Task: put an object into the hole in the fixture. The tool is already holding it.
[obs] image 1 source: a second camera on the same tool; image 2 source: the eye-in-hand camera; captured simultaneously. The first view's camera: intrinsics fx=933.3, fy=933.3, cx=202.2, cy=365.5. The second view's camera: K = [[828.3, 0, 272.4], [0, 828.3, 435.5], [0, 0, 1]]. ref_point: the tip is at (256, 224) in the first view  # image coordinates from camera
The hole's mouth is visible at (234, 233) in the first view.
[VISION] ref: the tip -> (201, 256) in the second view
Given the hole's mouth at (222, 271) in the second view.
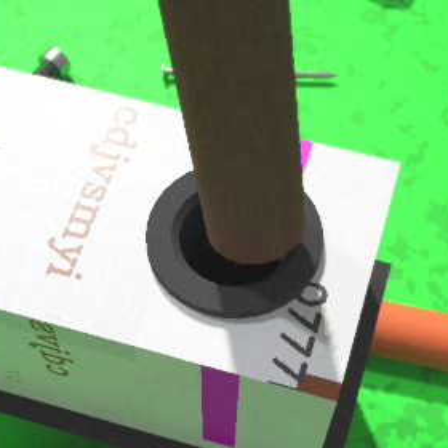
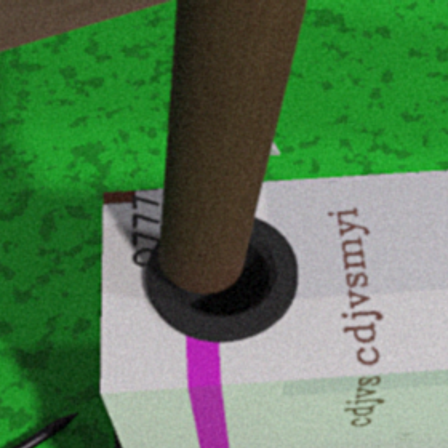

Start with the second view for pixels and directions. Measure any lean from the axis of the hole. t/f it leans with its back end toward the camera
true
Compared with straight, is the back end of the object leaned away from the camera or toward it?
Toward the camera
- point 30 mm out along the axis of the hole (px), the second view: (213, 185)
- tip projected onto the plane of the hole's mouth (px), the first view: (254, 240)
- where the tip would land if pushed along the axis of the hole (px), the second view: (203, 271)
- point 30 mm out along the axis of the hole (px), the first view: (238, 143)
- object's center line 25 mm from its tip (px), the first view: (243, 134)
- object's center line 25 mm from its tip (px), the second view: (211, 189)
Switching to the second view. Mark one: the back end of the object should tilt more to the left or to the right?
left
